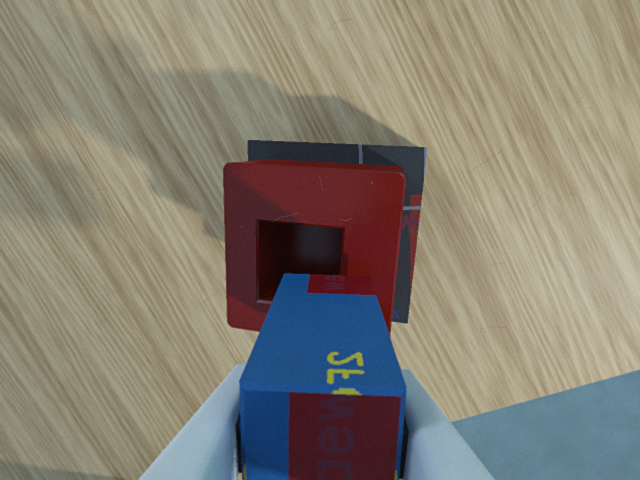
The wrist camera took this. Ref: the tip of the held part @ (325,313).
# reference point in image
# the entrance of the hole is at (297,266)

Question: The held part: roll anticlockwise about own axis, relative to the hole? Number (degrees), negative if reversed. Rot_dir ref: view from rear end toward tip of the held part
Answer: +1

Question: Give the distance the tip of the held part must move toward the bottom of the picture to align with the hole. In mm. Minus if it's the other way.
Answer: -14.2

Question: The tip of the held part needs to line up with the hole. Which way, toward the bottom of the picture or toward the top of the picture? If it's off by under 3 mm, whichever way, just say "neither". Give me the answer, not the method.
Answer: up

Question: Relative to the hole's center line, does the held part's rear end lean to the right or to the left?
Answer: right

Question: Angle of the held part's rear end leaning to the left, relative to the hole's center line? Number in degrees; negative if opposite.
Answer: -11

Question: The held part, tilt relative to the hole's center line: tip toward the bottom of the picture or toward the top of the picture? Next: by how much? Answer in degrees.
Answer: 1° down
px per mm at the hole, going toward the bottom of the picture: 2.2
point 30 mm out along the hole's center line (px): (274,293)
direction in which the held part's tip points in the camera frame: [0.03, -0.21, 0.98]
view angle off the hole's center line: 25°
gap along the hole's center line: 12.4 mm
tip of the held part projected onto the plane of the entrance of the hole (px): (331,300)
